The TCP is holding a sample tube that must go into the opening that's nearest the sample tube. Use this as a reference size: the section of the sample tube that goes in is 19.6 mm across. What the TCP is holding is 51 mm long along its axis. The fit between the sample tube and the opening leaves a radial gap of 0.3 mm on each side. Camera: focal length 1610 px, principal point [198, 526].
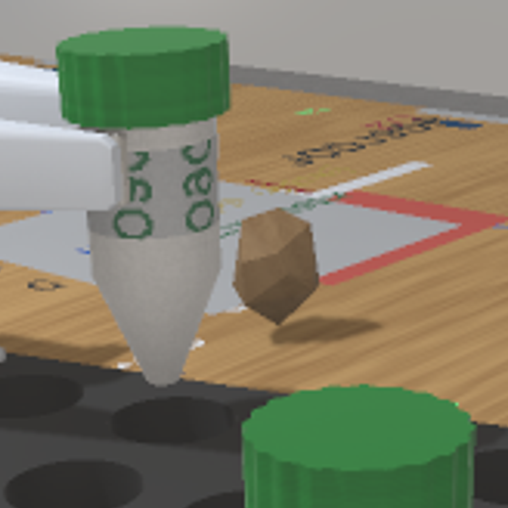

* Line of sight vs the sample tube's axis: 70°
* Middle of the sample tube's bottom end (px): [163, 379]
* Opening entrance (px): [172, 419]
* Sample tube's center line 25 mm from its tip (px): [153, 221]
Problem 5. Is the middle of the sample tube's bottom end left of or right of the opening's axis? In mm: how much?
1.0 mm left
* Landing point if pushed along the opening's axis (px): [165, 418]
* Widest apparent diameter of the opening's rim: 129 px
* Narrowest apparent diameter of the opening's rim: 47 px
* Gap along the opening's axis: 6.5 mm
